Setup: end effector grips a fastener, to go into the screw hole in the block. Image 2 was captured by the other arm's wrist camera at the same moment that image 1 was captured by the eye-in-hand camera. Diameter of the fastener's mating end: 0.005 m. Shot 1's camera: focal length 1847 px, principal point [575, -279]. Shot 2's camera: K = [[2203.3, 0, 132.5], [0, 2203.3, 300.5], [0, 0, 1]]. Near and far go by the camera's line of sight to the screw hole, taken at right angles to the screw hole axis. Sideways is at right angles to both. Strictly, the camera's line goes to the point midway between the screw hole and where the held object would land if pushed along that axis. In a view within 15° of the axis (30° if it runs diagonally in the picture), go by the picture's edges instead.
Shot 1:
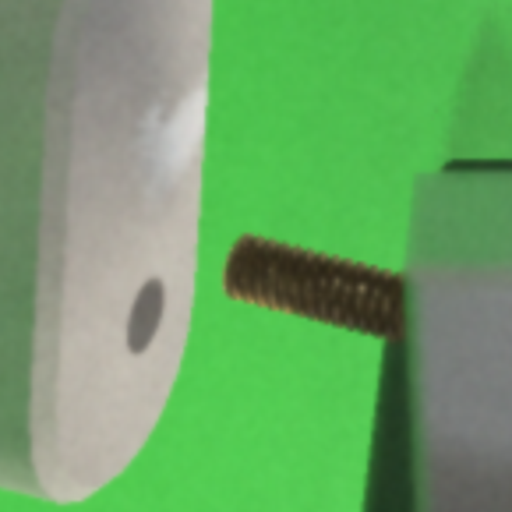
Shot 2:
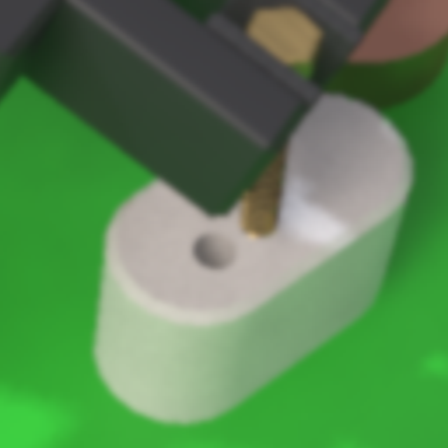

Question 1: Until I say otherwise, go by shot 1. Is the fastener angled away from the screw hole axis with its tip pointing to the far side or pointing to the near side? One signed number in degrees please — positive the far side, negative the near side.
2
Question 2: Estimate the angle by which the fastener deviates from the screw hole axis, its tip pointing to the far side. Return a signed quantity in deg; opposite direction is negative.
2
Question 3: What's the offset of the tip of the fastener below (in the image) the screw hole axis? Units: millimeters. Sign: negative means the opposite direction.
-4.8
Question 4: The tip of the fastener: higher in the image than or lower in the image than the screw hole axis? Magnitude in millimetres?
Higher, 4.8 mm
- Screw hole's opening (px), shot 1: [146, 315]
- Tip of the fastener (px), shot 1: [237, 264]
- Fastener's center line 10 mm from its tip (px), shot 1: [360, 297]
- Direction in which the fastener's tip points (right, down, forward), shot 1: [-0.94, -0.15, 0.30]
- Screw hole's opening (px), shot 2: [214, 250]
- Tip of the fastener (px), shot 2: [258, 223]
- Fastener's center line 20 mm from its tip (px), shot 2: [271, 119]
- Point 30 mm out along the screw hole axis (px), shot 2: [241, 100]
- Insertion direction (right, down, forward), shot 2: [-0.07, 0.55, 0.83]
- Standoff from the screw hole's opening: 5.7 mm
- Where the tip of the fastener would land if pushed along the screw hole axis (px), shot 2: [253, 249]
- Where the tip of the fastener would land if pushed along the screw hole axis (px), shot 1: [167, 249]
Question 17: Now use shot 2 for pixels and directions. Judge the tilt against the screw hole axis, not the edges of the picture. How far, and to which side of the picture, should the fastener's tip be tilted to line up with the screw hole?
3° to the left
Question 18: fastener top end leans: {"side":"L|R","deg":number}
{"side":"L","deg":3}
